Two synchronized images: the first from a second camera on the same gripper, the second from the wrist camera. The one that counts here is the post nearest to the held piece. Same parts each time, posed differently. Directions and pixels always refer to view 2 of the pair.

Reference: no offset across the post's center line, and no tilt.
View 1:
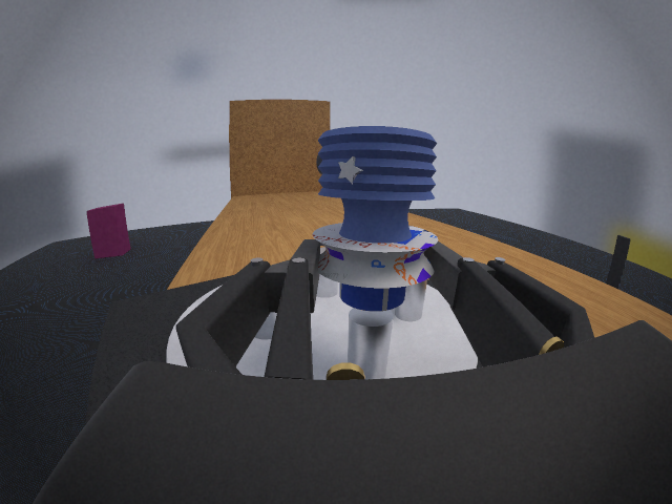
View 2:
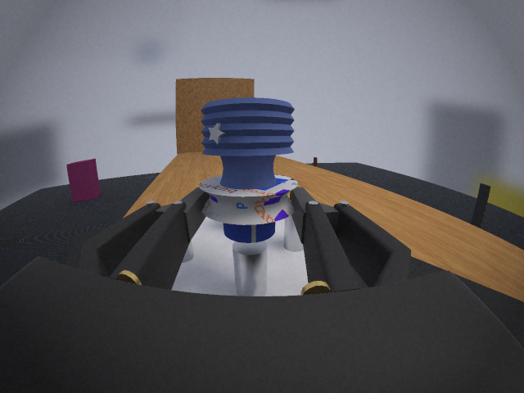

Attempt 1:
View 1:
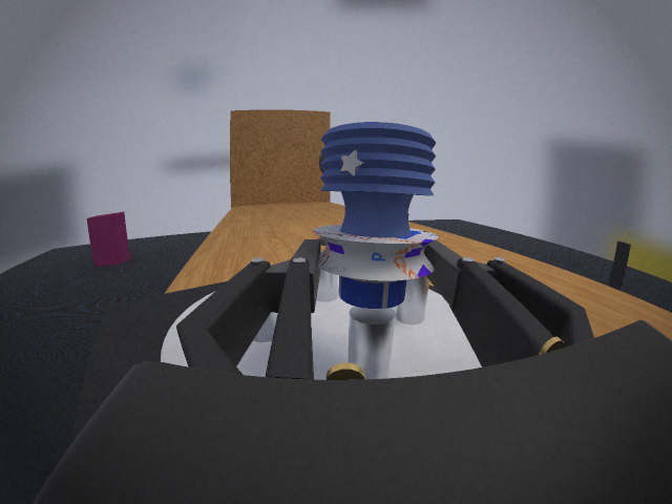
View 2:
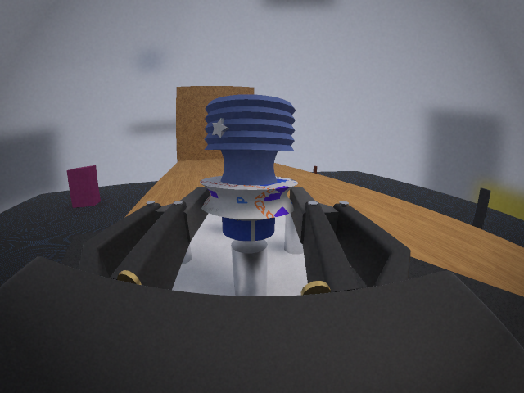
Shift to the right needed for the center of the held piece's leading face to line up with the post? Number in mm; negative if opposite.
0

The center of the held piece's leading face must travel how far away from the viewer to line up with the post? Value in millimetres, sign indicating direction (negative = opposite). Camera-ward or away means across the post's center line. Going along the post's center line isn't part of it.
-2
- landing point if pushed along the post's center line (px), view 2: (248, 242)
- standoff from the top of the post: 9 mm

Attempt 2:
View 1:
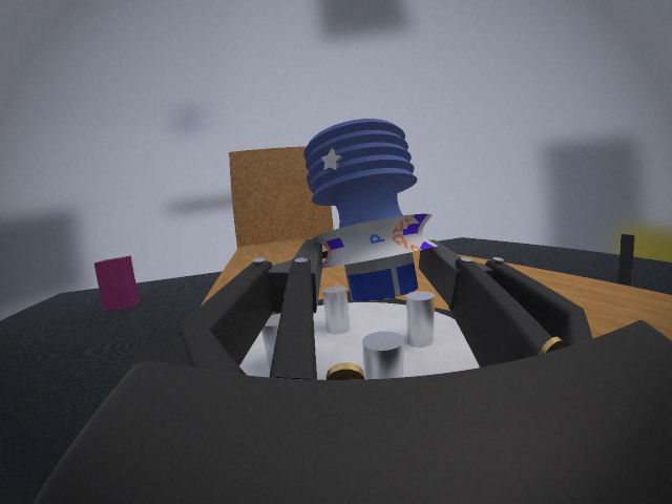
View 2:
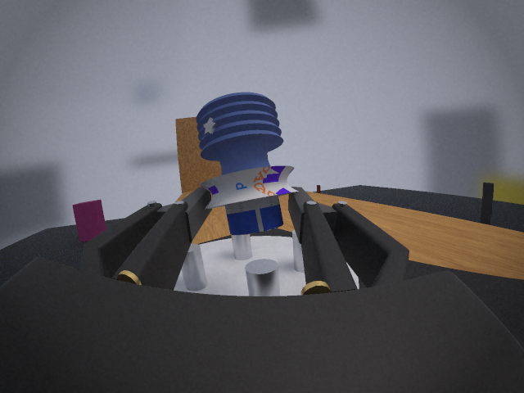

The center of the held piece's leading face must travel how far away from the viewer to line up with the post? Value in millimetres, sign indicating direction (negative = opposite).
+11
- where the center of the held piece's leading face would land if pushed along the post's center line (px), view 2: (261, 273)
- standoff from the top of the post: 31 mm
